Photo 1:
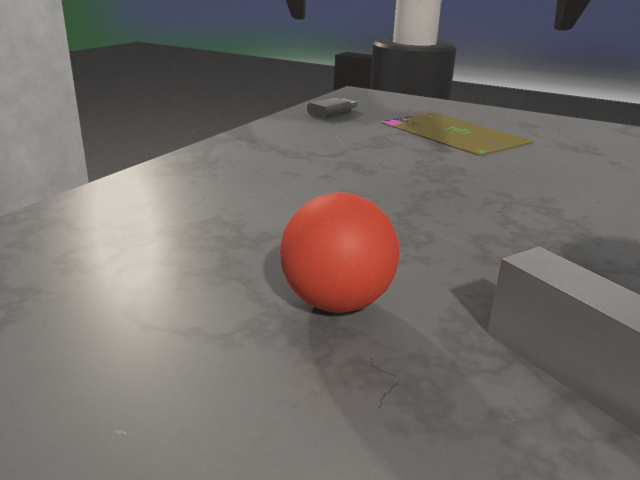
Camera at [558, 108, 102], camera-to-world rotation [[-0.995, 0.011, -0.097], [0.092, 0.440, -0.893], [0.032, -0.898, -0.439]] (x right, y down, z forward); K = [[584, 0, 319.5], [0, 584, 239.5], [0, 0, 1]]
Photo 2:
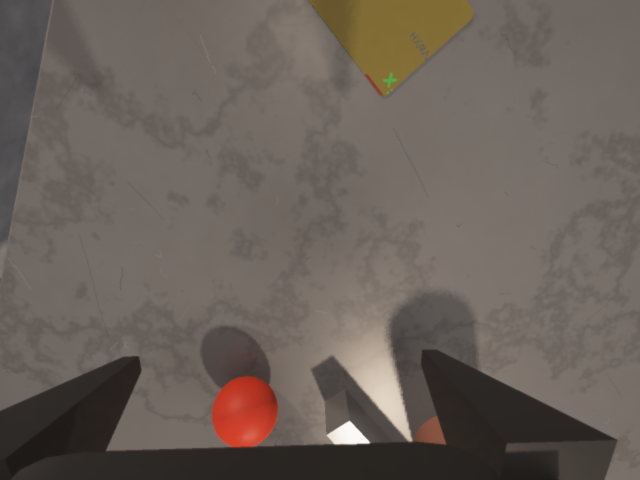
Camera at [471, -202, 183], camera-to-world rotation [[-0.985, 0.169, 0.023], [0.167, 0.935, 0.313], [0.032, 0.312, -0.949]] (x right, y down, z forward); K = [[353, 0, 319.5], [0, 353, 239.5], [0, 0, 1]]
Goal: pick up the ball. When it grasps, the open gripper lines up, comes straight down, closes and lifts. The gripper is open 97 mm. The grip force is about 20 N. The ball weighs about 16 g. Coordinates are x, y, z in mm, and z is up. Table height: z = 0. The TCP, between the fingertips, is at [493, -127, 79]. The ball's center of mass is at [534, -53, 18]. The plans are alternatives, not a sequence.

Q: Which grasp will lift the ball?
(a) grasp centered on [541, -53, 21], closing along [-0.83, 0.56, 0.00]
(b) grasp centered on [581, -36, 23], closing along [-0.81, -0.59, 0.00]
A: (a)
